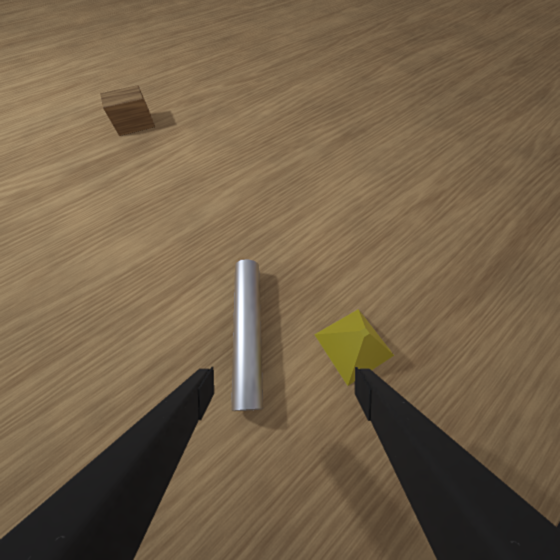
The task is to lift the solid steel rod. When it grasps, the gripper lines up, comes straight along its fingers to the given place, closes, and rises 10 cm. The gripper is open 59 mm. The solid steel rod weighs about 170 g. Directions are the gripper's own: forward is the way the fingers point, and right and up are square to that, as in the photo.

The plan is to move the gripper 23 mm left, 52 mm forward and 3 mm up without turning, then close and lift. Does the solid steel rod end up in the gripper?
Yes.

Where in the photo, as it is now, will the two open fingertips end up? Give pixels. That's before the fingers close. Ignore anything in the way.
(200, 334) and (294, 334)

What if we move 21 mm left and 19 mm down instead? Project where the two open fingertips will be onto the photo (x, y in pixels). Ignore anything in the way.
(168, 422) and (305, 423)

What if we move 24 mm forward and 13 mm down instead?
(227, 381) and (340, 381)

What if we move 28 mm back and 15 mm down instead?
(192, 466) and (377, 467)
